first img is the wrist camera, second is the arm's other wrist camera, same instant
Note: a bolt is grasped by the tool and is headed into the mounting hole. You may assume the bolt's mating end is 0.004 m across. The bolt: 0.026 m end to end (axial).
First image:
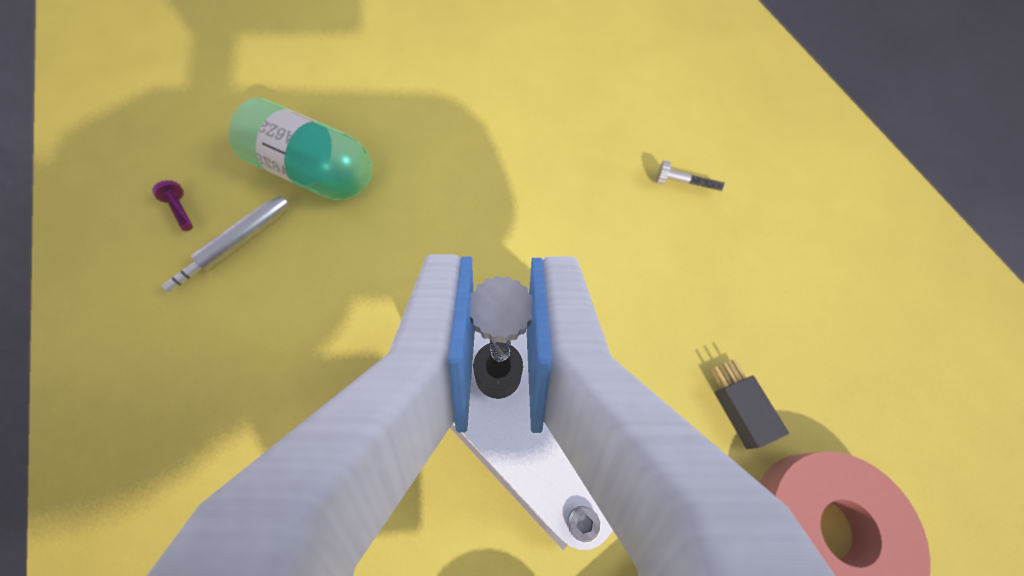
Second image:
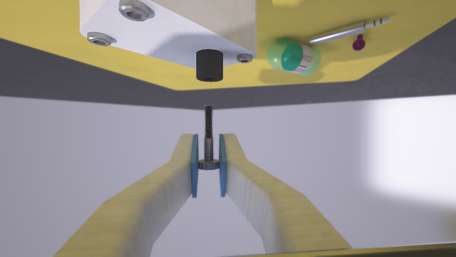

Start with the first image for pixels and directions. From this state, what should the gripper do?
It's lined up and straight, so guide it straight in.
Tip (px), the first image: [500, 352]
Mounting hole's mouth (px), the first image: [498, 365]
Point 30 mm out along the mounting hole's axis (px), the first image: [498, 321]
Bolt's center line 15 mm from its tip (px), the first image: [500, 328]
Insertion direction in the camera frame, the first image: [-0.03, 0.40, 0.92]
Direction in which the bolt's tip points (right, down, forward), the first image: [-0.02, 0.40, 0.92]
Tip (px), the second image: [208, 105]
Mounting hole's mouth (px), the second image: [209, 79]
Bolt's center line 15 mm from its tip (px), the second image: [208, 141]
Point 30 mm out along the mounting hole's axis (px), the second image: [209, 151]
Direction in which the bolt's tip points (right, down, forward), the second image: [0.00, -1.00, -0.01]
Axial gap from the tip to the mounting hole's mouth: 11 mm
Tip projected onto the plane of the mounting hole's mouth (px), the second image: [208, 79]
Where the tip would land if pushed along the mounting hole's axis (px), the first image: [500, 364]
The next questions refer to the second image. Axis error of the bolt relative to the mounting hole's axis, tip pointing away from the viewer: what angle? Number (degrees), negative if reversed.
0
